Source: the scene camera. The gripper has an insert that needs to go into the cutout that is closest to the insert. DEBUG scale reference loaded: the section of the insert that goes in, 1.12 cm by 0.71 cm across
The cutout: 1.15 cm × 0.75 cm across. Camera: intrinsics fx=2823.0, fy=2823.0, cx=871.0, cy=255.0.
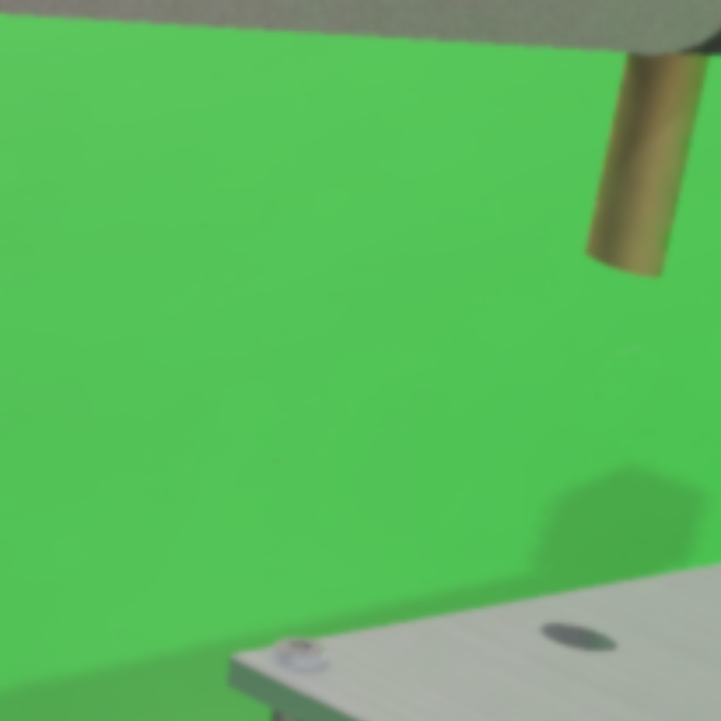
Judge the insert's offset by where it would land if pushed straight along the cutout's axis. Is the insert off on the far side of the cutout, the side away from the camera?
No
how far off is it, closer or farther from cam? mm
closer, 5 mm
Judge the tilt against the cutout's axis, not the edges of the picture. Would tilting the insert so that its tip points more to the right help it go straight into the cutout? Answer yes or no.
yes
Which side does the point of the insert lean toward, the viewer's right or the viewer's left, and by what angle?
The viewer's left, 5.4°
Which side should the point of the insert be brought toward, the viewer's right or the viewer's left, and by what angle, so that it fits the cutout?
The viewer's right, 5.4°
